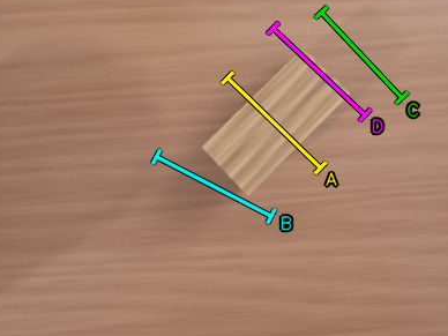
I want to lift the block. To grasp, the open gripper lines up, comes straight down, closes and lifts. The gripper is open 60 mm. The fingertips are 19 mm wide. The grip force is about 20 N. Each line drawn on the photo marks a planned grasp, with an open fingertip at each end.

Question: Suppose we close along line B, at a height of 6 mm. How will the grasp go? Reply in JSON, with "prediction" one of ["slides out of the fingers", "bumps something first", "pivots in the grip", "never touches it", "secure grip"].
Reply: {"prediction": "slides out of the fingers"}
